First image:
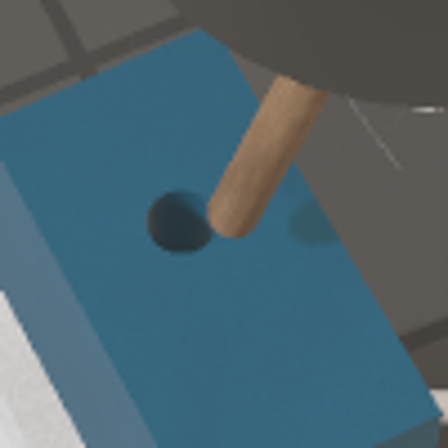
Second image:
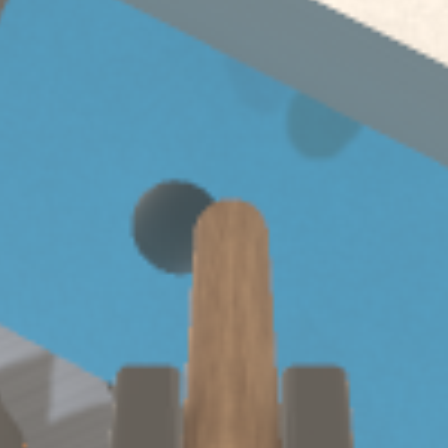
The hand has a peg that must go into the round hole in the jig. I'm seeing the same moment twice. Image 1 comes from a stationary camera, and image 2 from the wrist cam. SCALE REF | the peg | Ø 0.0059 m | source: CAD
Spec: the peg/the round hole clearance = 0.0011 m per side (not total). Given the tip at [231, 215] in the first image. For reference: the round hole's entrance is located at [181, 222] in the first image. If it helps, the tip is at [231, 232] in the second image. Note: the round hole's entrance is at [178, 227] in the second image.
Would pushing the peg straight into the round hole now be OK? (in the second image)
Not yet. Swing the peg's tail end 11 degrees left, pivoting on its tip. Move the peg 6 mm left and 1 mm down in the image. Then slide it straight in.
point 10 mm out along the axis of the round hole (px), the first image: [183, 181]
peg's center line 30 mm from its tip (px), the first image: [286, 117]
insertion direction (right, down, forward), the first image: [0.00, 0.59, 0.80]
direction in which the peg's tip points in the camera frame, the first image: [-0.16, 0.49, 0.85]
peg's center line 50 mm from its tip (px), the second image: [231, 433]
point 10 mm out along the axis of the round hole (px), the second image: [150, 258]
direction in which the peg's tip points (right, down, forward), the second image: [0.00, -0.07, 1.00]
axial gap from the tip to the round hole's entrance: 6 mm
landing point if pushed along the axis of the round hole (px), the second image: [246, 213]
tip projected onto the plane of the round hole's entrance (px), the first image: [230, 241]
